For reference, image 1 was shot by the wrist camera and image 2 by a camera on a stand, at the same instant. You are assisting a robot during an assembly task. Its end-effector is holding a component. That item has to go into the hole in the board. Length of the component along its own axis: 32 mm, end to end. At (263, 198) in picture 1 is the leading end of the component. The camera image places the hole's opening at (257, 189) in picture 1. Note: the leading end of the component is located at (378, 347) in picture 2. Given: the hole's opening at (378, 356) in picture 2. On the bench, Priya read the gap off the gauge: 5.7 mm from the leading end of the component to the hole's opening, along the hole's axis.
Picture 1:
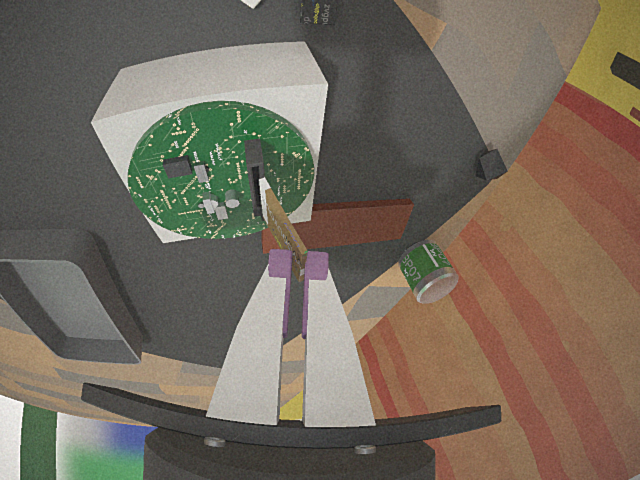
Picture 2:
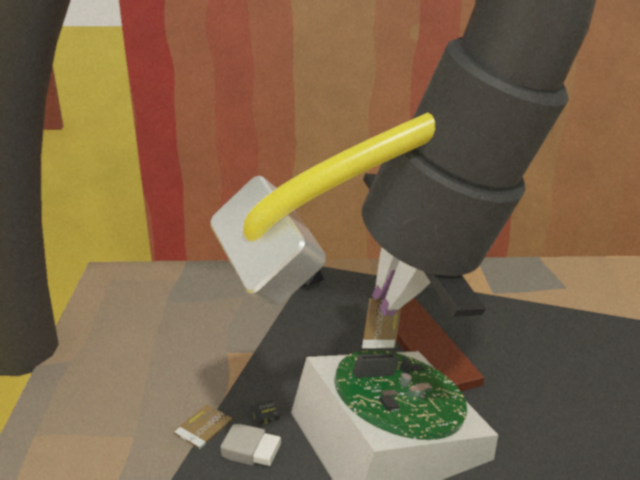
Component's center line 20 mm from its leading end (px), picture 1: (286, 240)
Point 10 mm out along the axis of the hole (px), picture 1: (260, 209)
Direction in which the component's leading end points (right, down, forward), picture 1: [-0.49, -0.77, 0.40]
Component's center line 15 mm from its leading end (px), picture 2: (382, 324)
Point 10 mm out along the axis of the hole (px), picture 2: (383, 343)
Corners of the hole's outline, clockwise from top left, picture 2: (361, 355), (393, 354), (395, 356), (363, 358)
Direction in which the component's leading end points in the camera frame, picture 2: [-0.13, 0.98, 0.12]
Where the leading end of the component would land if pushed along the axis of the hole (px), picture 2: (376, 354)
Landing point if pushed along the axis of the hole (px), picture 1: (261, 187)

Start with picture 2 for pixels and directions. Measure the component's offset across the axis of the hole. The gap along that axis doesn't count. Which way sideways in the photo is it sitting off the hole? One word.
left

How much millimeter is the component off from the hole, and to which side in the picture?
1.6 mm to the left

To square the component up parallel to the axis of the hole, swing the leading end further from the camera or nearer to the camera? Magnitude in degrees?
14° further

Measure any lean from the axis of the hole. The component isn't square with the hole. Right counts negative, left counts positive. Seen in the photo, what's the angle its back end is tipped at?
9°

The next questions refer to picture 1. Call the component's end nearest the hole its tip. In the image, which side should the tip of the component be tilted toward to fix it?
Right

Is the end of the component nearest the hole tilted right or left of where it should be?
left
